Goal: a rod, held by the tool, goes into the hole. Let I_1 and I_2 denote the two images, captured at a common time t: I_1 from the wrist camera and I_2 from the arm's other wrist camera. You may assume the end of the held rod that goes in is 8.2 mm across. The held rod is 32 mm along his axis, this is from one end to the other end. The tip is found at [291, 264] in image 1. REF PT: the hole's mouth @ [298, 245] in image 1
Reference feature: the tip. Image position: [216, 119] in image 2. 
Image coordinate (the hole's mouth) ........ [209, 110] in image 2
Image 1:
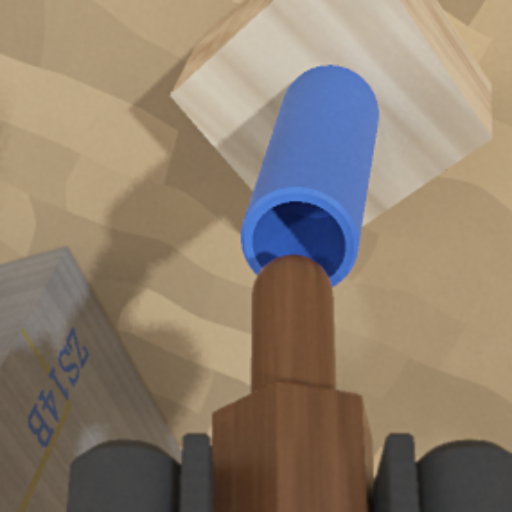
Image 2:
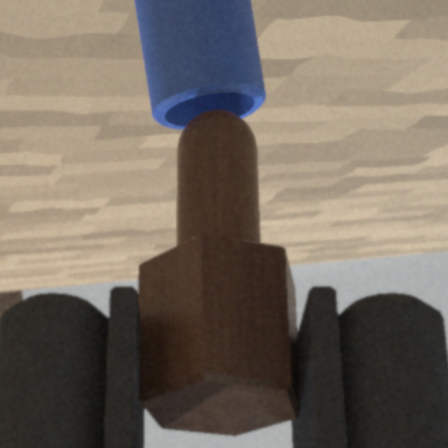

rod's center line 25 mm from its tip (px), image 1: [295, 488]
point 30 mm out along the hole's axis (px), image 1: [250, 445]
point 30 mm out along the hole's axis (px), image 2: [254, 393]
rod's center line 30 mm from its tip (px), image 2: [220, 389]
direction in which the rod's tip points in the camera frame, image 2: [0.00, -0.93, 0.37]
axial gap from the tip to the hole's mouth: 1.5 mm
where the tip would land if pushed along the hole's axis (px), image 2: [214, 105]
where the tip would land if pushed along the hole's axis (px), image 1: [293, 256]
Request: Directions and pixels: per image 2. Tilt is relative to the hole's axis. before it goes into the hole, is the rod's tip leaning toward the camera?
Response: no
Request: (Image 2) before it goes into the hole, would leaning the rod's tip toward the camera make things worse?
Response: no
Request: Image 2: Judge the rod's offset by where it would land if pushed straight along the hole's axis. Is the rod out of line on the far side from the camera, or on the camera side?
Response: On the camera side, 1.2 mm.
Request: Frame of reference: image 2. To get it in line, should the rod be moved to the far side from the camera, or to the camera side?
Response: To the far side from the camera, 1.2 mm.
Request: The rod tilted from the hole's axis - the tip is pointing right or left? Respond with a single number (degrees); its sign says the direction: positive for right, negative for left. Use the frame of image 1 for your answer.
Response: -11.8
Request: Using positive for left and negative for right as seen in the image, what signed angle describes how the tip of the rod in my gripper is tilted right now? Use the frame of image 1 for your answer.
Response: 11.8°
